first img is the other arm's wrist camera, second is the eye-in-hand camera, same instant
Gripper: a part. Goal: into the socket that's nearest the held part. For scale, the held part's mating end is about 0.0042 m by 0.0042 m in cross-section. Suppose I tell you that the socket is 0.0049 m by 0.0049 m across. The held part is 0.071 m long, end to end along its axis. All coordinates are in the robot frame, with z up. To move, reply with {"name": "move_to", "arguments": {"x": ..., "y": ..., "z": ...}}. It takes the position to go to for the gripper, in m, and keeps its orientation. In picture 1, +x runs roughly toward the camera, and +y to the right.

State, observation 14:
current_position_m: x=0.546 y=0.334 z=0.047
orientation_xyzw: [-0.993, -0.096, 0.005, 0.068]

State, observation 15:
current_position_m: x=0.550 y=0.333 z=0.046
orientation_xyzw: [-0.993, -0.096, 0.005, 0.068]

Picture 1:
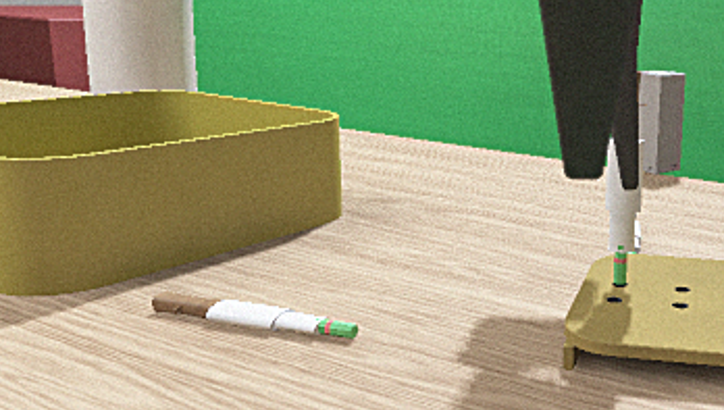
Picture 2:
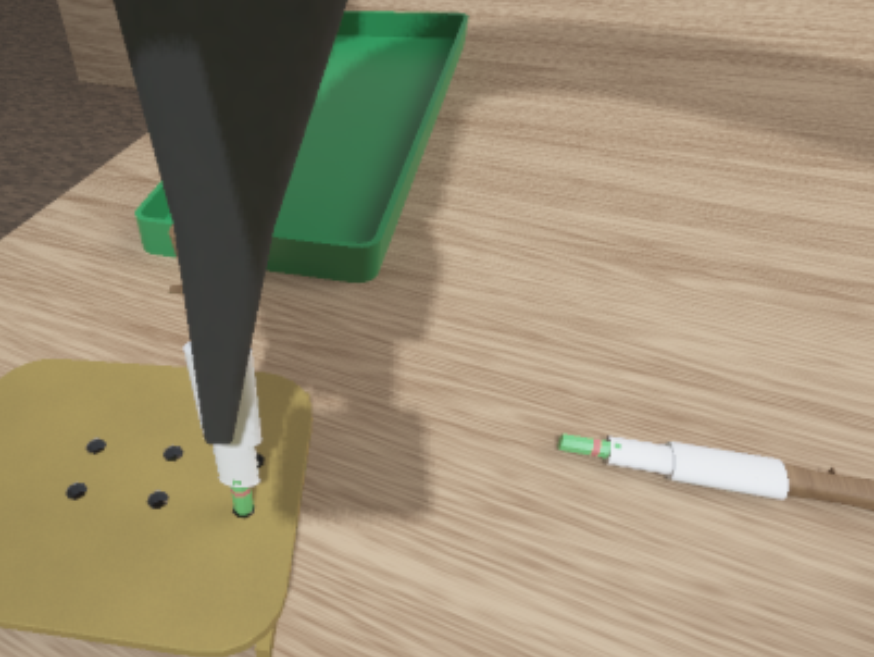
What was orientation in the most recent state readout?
[-0.993, -0.096, 0.005, 0.068]

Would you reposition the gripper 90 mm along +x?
{"name": "move_to", "arguments": {"x": 0.640, "y": 0.333, "z": 0.046}}
